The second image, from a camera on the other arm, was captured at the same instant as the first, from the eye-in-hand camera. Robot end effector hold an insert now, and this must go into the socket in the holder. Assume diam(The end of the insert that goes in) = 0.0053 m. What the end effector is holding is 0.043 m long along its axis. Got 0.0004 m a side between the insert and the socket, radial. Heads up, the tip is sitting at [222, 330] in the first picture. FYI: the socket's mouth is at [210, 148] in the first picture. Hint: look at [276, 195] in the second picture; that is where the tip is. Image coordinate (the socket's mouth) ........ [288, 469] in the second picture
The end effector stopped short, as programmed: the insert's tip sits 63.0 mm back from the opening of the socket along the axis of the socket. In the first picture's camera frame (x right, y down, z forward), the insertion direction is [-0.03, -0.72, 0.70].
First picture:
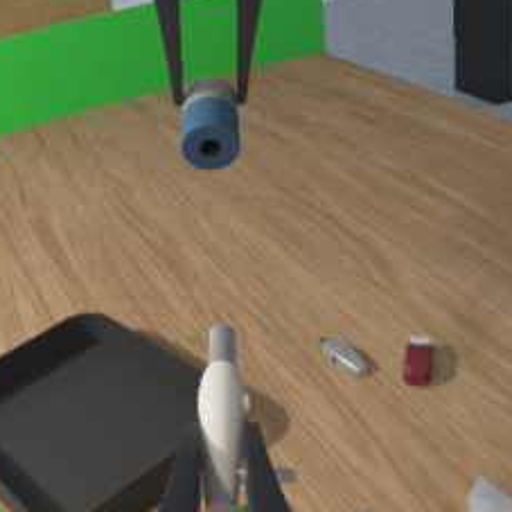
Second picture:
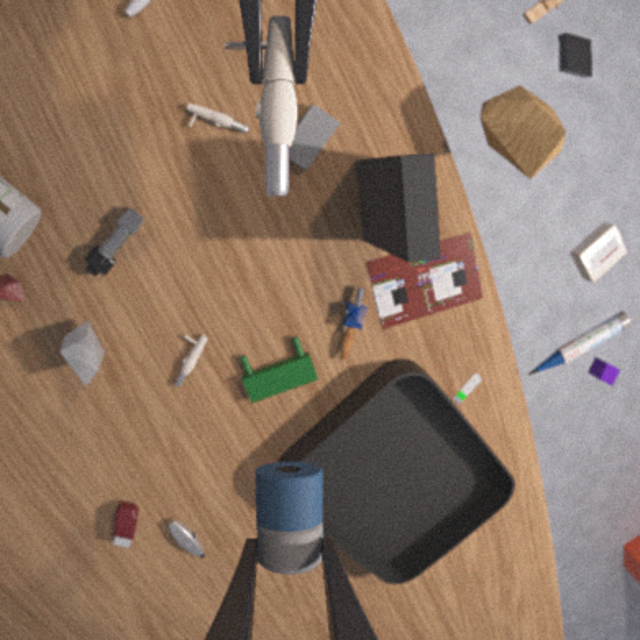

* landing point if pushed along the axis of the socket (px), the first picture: [218, 138]
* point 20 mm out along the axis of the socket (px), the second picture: [287, 384]
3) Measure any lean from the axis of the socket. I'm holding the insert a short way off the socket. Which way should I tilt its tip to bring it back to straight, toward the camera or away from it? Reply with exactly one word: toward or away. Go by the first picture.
toward
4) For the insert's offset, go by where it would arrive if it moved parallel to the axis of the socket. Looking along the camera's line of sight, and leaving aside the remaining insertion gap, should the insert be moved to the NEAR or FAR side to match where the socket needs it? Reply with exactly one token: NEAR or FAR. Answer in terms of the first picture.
FAR
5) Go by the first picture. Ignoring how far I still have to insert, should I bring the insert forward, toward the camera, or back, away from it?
I should bring it back.
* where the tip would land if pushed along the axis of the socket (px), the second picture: [279, 473]
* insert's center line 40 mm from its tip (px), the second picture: [279, 31]
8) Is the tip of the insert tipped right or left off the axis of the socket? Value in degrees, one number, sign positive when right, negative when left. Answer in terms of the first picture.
1
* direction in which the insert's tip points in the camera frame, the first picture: [0.00, -0.57, 0.82]
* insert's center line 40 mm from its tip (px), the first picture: [221, 494]
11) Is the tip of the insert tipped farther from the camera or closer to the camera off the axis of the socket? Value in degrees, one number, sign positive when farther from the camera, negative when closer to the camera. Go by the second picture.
11
